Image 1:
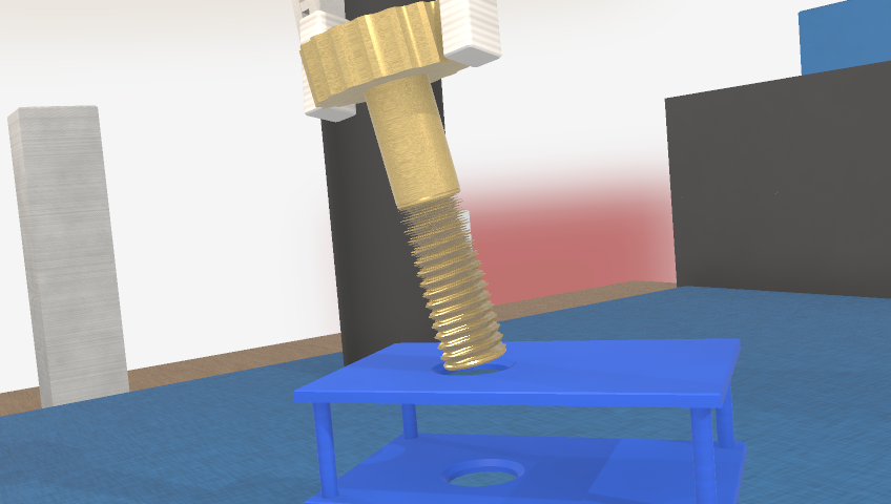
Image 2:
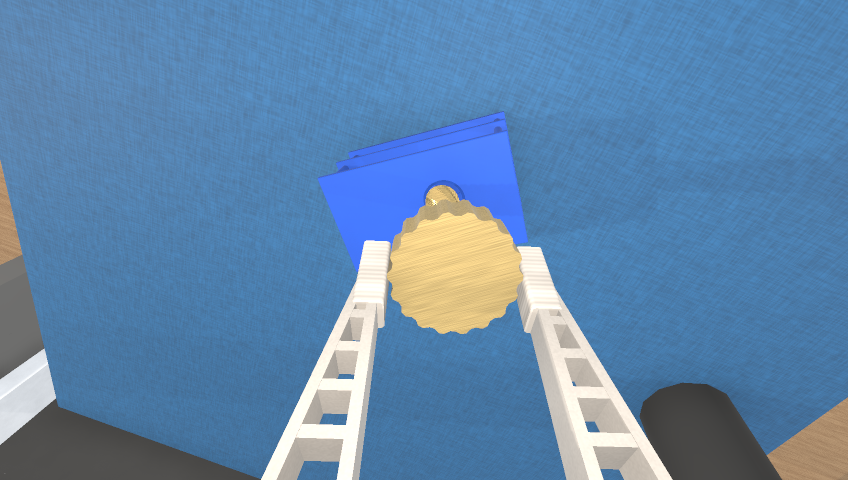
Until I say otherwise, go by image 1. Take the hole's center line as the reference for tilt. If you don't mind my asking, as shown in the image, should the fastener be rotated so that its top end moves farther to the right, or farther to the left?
Its top end should move 11° farther to the right.

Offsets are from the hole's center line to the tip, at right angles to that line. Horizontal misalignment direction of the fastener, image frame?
right

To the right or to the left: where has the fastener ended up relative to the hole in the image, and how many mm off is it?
To the right, 1 mm

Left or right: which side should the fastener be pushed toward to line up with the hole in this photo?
left

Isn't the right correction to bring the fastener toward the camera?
No
